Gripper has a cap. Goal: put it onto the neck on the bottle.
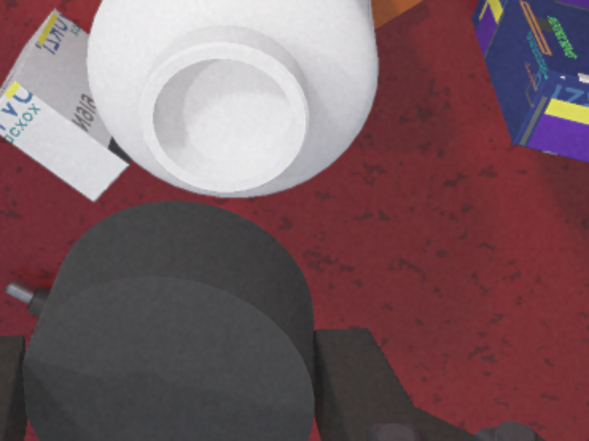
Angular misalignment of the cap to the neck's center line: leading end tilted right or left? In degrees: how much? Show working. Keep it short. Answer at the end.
Leading end at x=182, y=314
20 mm back along its center line: x=167, y=390
If it were straight, that would be at x=168, y=399
The difference has a component of 2.1 px left
At about 6.57 px/mm, that's 2.1 / 6.57 = 0.3 mm
Its tail end leans asin(0.3 / 20) = 1° that way, so its leading end points right
So: 1° right

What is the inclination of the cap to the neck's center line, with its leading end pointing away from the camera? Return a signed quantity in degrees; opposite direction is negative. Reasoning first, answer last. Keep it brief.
If it were straight, the cap would be seen about 41° from end-on
It's seen about 35° from end-on
Its tail end leans 41 - 35 = 6° closer to the camera, so its leading end points farther from the camera
So: 6

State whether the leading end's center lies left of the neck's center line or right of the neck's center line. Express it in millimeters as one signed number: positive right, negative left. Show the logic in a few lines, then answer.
Leading end at x=182, y=314, neck at x=222, y=122
Gap along the axis ≈ 69.2 mm
Pushed straight on, it lands at x=215, y=117
Its miss has a component of 8.0 px left
Scale that way ≈ 4.4 px/mm
Offset = 8.0 / 4.4 = 1.8 mm
So: -1.8
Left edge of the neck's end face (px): x=141, y=109
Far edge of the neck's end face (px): x=211, y=190
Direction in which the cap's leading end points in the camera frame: [0.13, -0.46, 0.88]
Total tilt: 5°
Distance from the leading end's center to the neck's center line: 2.1 mm
